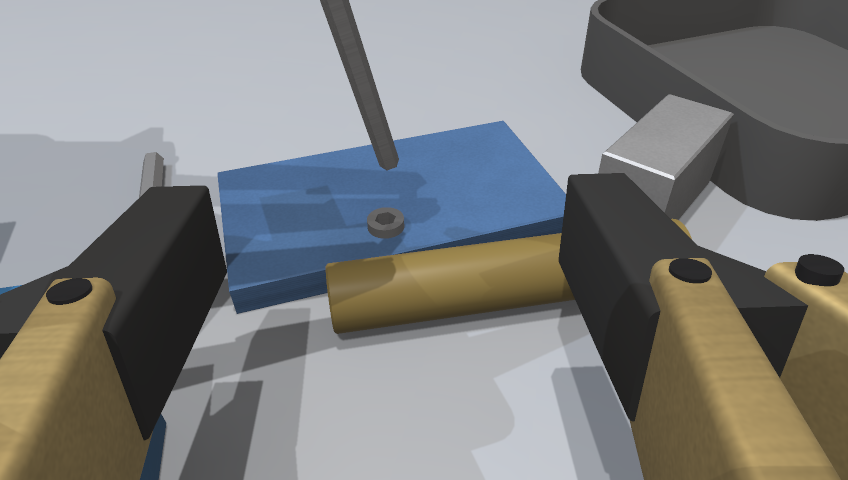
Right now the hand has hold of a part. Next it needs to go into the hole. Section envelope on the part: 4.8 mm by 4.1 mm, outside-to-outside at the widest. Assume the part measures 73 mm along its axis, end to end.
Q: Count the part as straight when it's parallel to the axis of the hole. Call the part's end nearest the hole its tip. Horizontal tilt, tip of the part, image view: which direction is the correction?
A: Left
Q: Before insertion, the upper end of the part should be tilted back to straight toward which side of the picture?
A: Right
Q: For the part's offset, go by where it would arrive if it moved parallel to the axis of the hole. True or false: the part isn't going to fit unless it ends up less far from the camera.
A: False
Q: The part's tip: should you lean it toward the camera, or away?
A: toward
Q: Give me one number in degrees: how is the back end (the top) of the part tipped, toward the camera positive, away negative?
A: +13.4°
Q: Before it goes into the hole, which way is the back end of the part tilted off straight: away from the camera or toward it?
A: The back end is tilted 13.4° toward the camera.
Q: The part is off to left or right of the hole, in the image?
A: Right
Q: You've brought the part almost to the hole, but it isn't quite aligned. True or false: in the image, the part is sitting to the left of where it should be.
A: False
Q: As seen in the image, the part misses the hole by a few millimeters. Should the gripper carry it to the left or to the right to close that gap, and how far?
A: To the left, 2.0 mm
